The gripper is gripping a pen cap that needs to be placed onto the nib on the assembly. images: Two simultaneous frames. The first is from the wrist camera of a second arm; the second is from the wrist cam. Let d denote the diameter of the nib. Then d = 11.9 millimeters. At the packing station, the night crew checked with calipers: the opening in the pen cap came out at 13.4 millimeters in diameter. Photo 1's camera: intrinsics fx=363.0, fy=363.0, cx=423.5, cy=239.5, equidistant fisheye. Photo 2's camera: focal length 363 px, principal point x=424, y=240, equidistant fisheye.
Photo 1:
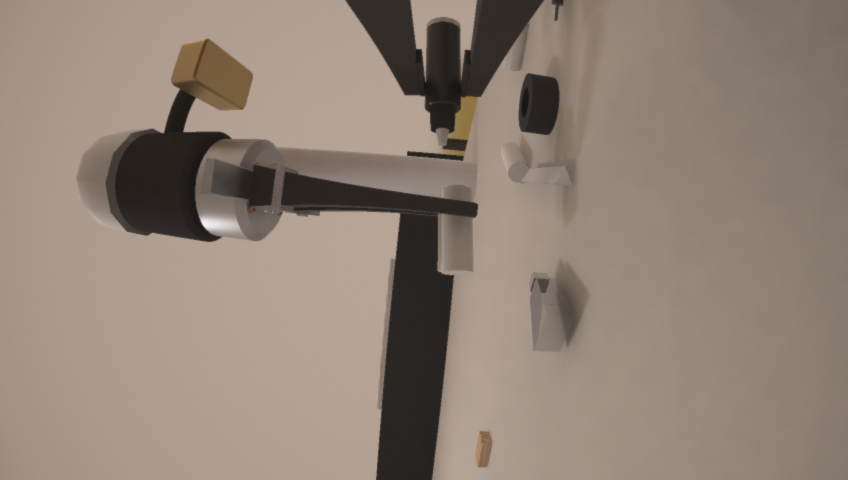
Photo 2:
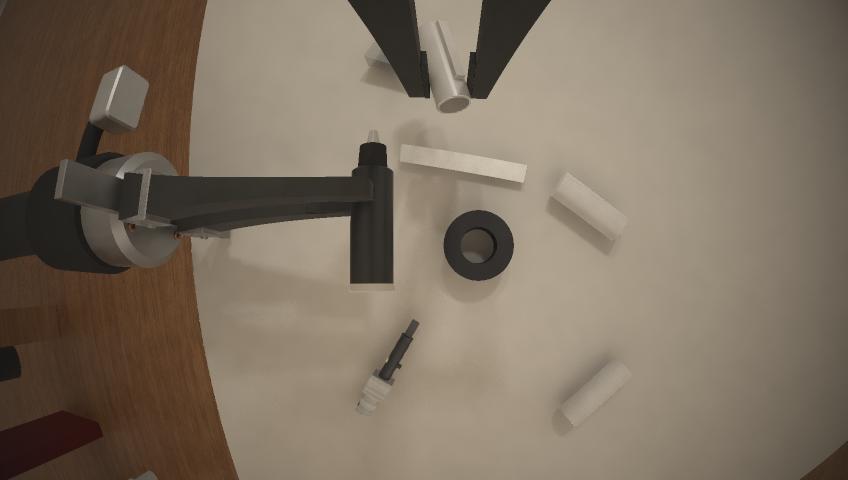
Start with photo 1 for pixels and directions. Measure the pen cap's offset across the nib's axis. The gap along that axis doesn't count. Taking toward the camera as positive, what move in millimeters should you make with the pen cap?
33.6 mm

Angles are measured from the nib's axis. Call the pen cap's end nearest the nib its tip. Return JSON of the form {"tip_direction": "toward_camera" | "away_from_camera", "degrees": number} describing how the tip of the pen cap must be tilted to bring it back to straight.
{"tip_direction": "toward_camera", "degrees": 12}

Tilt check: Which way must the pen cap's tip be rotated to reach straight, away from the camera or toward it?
The tip must be rotated 12° toward the camera.

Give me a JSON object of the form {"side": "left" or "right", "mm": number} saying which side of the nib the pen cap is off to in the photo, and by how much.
{"side": "right", "mm": 7.5}

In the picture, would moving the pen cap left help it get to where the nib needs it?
Yes

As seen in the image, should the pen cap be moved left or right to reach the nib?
Left
